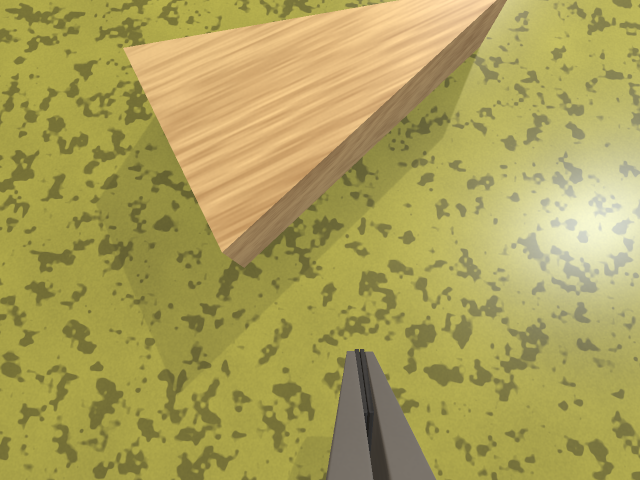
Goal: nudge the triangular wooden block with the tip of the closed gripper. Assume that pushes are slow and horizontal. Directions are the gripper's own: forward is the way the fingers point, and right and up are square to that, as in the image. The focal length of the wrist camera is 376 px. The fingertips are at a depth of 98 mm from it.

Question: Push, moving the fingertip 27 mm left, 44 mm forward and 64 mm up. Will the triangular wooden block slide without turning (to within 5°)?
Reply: No

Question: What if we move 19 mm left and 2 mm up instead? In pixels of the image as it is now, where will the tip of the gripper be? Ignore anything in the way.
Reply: (284, 363)

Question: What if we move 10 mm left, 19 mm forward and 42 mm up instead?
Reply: (321, 197)

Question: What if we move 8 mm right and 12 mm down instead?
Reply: (385, 406)
